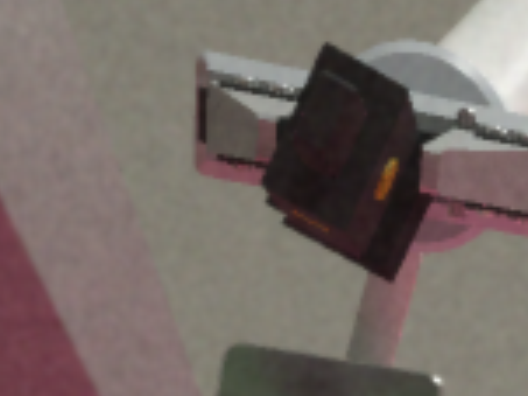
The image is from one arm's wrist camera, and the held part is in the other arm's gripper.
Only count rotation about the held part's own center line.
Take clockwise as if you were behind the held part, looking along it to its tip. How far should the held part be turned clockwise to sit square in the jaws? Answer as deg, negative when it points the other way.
19
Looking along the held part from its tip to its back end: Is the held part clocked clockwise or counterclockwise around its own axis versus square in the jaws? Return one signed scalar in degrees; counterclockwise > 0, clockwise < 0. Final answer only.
-19
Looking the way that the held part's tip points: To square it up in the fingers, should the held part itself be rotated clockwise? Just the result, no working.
Yes
